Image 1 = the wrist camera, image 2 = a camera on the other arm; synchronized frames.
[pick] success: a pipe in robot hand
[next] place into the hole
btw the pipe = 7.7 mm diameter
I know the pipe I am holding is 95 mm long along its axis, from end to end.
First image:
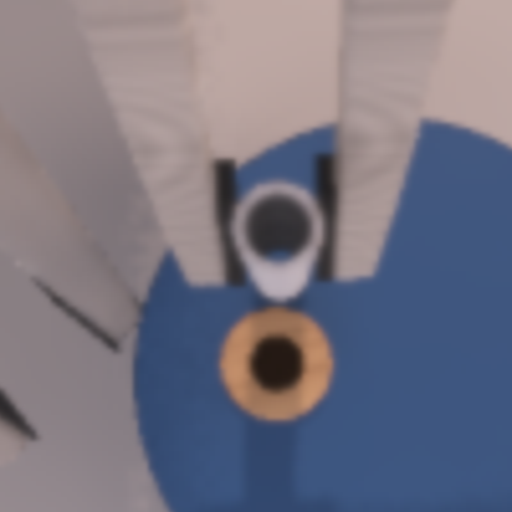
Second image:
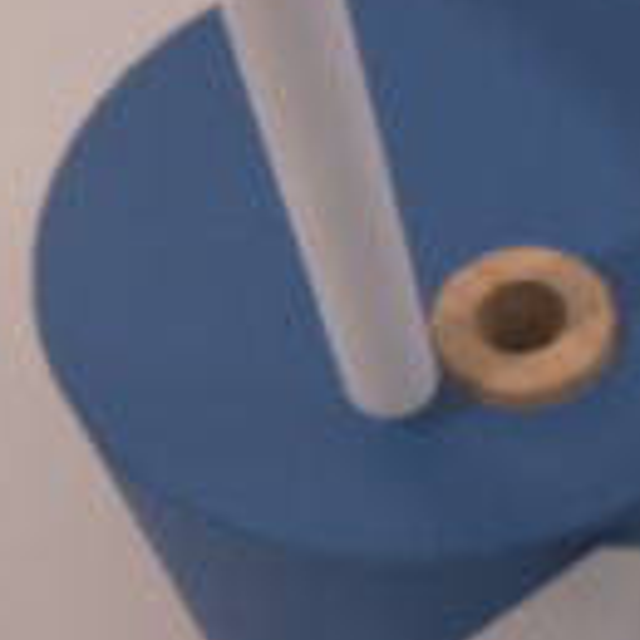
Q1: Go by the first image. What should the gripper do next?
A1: Shift the pipe 0.6 mm left and 13.1 mm down in the image. Then guide it straight in.
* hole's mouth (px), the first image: (276, 364)
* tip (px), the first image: (280, 271)
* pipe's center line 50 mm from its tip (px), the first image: (279, 254)
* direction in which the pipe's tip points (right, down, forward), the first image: [-0.03, -0.18, 0.98]
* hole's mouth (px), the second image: (521, 316)
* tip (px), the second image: (392, 379)
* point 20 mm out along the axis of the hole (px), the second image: (496, 167)
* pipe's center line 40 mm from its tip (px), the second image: (294, 43)
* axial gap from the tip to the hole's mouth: 1.4 mm
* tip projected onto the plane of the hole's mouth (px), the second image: (394, 389)
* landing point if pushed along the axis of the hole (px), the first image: (280, 272)

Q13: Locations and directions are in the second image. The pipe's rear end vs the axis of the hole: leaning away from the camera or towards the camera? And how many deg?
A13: 0°

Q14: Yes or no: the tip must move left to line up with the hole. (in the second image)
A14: no

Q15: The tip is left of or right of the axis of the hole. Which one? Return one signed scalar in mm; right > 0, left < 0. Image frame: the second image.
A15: -12.2
